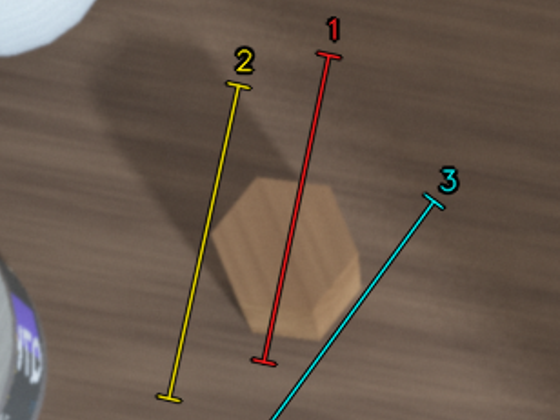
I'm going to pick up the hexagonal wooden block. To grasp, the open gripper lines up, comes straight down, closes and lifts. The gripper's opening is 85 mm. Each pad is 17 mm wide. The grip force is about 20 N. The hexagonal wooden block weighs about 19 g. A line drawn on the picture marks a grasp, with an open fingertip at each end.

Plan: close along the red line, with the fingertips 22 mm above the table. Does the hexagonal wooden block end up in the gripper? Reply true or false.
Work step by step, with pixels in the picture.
Open fingertips: (263, 362) and (328, 55)
Way in: clear.
The fingers overlap it by 14 mm from their tips.
Width at the pads: 31 mm
Once gripped, the pads press on it head-on.
Weight: about 19 g
Center of mass: (289, 262), 1 mm horizontally from the middle of where it's gripped
The pads can hold that.
Answer: true
